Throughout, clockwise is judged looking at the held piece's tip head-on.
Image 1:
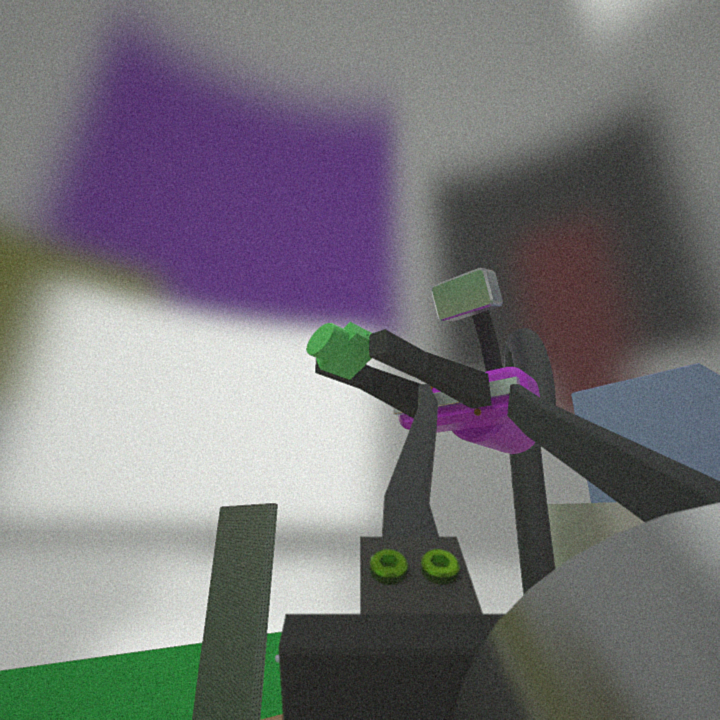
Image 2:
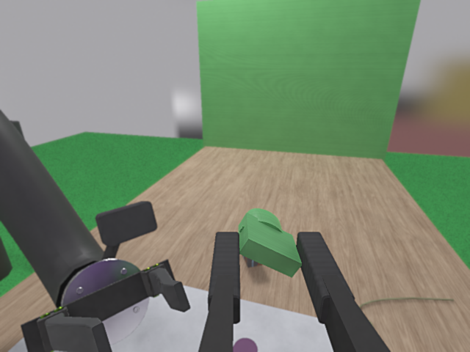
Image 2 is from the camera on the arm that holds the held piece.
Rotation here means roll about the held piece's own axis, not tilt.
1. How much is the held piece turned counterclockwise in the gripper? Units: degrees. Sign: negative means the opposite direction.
28.6
